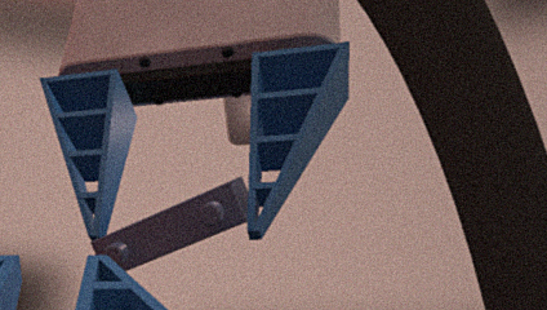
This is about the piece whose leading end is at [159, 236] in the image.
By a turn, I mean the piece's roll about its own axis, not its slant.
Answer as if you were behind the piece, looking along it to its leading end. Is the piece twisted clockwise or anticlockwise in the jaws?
clockwise
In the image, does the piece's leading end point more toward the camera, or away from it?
toward
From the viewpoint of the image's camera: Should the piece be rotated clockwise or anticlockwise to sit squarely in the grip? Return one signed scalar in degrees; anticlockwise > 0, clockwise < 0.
-20
